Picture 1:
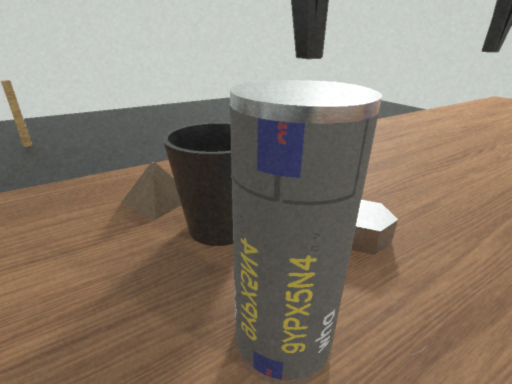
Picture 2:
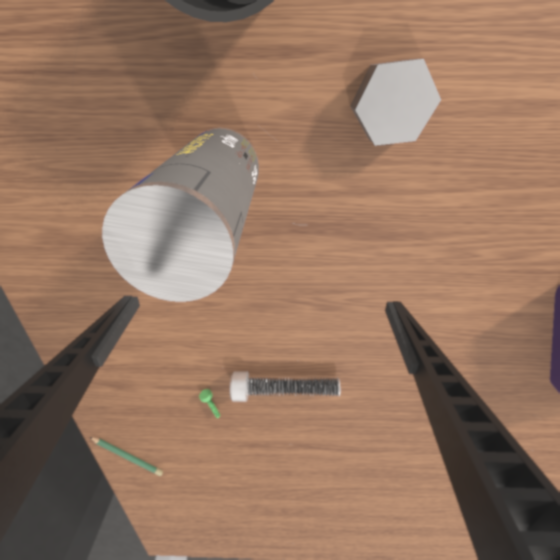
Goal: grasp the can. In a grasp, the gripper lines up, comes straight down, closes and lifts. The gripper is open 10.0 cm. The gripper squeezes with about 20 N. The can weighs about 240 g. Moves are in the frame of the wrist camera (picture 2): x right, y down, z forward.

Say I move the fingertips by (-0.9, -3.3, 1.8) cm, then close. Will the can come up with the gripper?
No

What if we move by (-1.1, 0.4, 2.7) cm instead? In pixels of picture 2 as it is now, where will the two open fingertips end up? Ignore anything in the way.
(140, 305) and (345, 310)

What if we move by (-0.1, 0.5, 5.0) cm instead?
(175, 303) and (354, 307)

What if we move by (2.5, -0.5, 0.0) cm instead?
(200, 289) and (447, 294)

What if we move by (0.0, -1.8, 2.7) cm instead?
(162, 260) and (367, 263)
